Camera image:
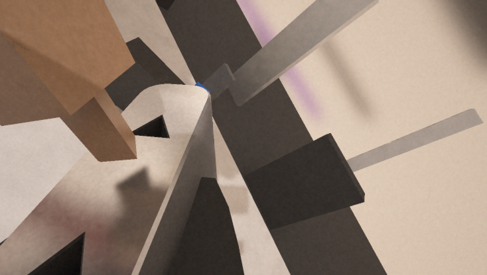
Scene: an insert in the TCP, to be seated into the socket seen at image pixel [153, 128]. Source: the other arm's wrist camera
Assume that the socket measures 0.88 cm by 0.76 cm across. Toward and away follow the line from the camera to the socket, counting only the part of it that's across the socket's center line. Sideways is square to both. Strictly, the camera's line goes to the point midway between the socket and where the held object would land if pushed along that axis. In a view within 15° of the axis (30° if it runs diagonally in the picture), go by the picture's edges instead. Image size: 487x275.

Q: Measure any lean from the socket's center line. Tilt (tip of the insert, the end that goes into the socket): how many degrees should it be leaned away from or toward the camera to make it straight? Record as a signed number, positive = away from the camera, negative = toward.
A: 8°
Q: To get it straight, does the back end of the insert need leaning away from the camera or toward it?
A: Toward the camera
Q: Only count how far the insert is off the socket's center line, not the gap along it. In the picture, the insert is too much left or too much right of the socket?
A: Too much left
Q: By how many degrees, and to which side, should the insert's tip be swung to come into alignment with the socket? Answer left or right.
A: 9 degrees, left
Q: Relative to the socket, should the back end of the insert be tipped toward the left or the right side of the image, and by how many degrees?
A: Toward the right side, 9 degrees
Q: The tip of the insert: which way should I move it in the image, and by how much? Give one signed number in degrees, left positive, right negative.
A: 9°
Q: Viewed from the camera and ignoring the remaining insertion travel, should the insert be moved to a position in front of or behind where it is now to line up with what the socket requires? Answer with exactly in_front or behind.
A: behind
